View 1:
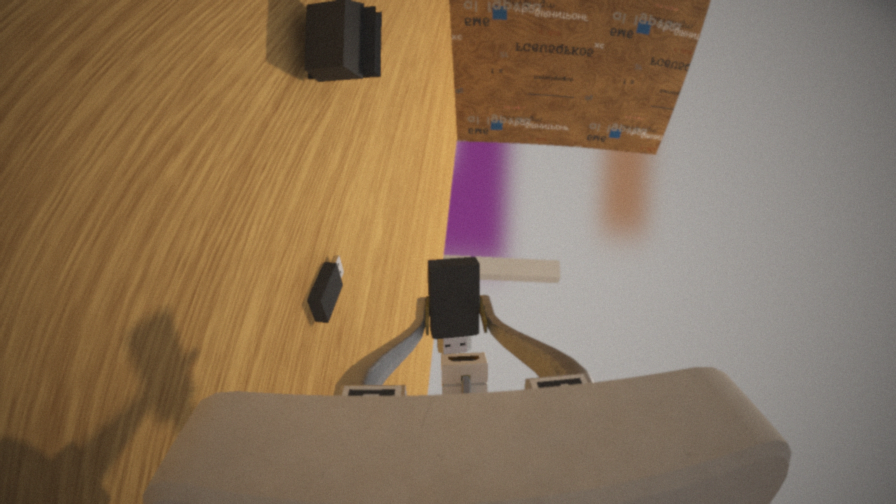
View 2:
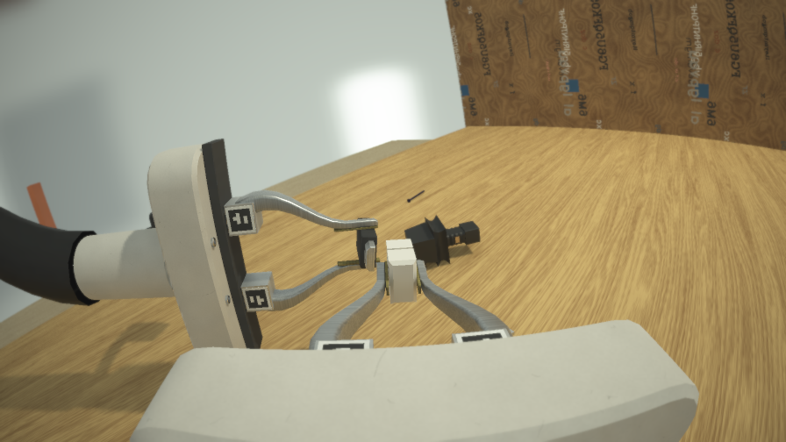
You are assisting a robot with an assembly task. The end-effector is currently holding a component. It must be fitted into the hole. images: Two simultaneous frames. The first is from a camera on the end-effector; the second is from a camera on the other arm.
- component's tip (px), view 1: [454, 350]
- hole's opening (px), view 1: [463, 358]
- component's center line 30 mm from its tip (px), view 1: [453, 285]
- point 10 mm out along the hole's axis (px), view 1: [463, 339]
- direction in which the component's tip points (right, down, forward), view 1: [0.02, 0.93, 0.36]
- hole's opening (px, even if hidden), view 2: [398, 259]
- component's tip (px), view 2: [370, 259]
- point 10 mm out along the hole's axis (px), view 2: [397, 250]
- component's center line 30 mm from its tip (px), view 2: [365, 238]
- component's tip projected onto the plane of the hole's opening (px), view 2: [370, 270]
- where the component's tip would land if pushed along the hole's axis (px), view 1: [454, 374]
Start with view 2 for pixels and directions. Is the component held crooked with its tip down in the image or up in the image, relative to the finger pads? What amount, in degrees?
0.0°
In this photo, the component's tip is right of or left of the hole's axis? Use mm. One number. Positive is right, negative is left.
-14
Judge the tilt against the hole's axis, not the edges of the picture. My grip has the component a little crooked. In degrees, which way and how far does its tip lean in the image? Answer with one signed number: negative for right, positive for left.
-5.9°
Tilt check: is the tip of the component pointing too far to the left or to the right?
right
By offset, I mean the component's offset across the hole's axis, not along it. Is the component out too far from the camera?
Yes
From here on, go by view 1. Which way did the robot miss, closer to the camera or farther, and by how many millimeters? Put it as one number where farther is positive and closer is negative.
-14 mm
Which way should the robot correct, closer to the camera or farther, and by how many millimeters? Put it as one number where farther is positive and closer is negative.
+14 mm
